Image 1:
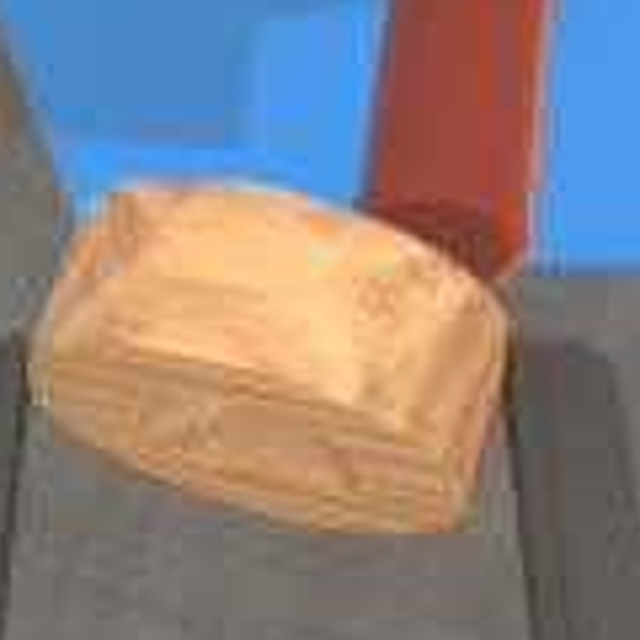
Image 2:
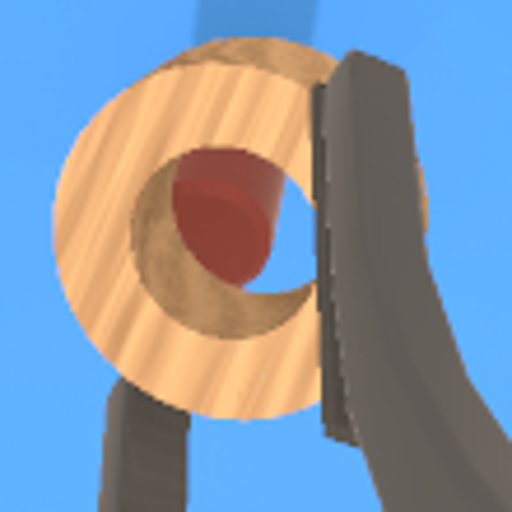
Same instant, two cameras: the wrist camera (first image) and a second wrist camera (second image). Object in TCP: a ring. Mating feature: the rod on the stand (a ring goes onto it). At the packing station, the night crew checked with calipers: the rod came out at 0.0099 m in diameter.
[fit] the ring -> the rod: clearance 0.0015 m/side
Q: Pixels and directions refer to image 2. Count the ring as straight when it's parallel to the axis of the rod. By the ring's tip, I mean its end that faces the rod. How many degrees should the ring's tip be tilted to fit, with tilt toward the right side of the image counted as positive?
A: -10°

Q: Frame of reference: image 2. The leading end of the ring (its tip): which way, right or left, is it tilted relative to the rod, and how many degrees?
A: Right, 10°

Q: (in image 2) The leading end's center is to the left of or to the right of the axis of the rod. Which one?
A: Right

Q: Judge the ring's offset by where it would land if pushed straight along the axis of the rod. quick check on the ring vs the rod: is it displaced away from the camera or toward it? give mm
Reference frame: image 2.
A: toward the camera, 6.8 mm

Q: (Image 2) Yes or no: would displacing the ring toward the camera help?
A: No

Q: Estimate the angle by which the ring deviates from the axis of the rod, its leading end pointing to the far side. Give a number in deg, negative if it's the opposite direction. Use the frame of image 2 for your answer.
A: 12

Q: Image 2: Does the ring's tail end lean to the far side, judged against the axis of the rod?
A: No
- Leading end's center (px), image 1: (293, 275)
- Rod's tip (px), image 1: (437, 245)
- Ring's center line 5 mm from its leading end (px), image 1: (267, 362)
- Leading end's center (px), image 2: (260, 203)
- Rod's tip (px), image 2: (204, 242)
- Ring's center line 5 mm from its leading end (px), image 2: (242, 223)
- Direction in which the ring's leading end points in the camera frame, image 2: [0.25, -0.10, 0.96]
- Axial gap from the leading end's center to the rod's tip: 3.9 mm
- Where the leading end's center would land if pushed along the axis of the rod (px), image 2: (266, 175)
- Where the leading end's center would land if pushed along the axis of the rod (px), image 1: (302, 217)

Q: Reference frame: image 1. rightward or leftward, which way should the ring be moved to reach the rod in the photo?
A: rightward

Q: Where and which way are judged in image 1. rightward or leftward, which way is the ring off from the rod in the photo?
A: leftward

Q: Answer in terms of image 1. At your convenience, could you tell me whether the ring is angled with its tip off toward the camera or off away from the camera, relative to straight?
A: Toward

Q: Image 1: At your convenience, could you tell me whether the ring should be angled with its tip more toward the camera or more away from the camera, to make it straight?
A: Away
